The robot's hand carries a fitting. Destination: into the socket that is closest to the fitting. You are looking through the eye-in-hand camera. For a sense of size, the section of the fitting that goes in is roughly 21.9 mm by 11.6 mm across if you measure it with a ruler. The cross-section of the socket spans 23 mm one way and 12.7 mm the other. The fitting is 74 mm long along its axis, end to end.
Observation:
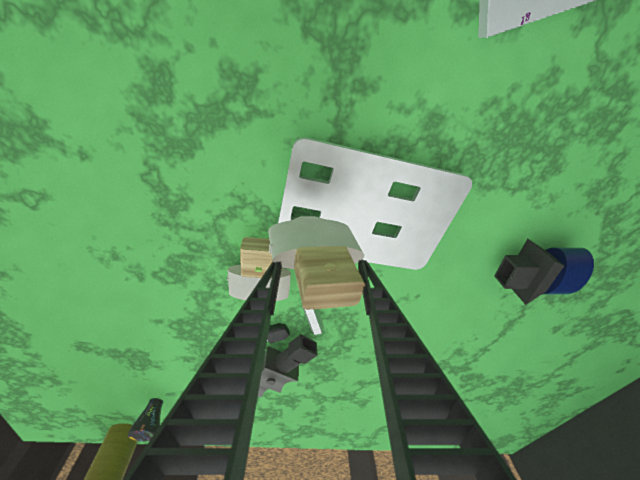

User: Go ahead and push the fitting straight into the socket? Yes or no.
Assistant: No. Swing the fitting's back end 10° left, pivoting on its leading end. Roll it 6° clockwise, as seen from its back end. Move the fitting 0.6 mm left and 6.1 mm away from the camera. Then push it straight in.
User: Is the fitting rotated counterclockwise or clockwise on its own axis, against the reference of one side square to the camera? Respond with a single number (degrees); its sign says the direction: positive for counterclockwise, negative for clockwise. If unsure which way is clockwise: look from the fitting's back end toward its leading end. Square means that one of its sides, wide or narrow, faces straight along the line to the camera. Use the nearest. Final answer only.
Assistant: -23
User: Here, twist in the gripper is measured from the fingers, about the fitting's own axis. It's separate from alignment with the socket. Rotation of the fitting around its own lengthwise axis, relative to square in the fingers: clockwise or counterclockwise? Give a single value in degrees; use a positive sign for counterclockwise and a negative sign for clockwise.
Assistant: -8
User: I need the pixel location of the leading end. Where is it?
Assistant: (306, 219)
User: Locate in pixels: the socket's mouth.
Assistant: (305, 215)
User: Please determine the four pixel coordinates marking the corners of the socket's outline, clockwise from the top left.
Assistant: (292, 205), (322, 211), (318, 224), (289, 219)
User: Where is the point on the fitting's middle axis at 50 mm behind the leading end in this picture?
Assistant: (323, 265)
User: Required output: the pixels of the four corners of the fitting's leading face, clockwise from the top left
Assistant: (300, 216), (313, 216), (312, 222), (299, 222)
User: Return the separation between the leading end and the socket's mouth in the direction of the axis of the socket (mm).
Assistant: 16.3 mm
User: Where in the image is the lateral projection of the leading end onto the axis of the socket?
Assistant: (306, 226)
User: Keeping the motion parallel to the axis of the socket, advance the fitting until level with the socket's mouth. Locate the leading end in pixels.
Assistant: (306, 208)
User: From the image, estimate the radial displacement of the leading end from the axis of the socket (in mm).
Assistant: 6.1 mm
